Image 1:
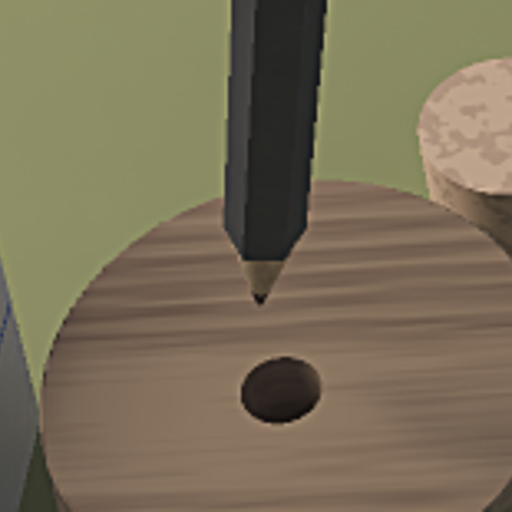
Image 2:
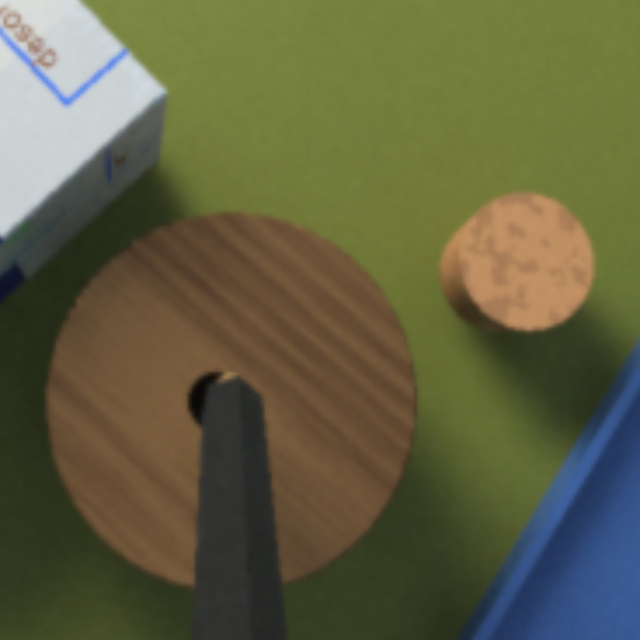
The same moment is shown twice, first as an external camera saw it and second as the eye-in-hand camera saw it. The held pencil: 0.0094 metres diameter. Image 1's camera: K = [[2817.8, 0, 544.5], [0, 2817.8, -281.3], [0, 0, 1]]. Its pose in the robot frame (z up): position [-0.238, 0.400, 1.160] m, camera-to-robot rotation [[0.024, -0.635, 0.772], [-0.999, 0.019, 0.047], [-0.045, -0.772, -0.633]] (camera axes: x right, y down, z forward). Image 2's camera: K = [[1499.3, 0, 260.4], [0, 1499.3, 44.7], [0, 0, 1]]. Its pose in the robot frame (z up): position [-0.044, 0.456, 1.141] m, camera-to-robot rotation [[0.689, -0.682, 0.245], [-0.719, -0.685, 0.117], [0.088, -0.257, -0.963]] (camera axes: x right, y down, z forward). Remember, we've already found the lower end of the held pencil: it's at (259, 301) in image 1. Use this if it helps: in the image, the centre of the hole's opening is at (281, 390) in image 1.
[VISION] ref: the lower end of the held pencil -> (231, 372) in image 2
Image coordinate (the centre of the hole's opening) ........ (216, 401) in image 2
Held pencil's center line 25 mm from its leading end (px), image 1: (266, 208)
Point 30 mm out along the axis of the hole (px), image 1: (253, 225)
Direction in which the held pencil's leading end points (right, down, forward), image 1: [-0.11, 0.58, 0.80]
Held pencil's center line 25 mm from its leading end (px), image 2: (232, 415)
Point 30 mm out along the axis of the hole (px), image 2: (229, 395)
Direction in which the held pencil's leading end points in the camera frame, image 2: [-0.03, -0.03, 1.00]
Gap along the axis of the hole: 11.4 mm
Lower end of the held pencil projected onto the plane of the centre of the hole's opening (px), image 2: (226, 375)
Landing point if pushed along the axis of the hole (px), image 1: (270, 362)
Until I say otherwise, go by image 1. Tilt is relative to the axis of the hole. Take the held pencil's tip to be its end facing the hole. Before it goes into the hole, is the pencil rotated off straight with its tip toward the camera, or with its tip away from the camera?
It's rotated with its tip away from the camera.
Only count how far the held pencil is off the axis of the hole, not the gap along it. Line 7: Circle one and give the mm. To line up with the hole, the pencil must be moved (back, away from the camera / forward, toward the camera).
Forward, toward the camera, 4.5 mm
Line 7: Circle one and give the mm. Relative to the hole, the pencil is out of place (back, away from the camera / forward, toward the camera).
Back, away from the camera, 4.5 mm
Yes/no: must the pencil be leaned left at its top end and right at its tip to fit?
yes
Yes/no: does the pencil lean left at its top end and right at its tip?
no
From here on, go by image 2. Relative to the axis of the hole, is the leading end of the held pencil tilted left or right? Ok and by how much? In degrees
Right, 3°
